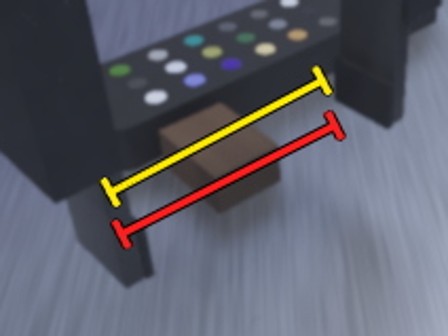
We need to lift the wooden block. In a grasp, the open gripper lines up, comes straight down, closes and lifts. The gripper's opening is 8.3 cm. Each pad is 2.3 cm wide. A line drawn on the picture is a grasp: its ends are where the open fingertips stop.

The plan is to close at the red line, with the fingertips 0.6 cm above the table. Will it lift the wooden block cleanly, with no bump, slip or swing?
Yes
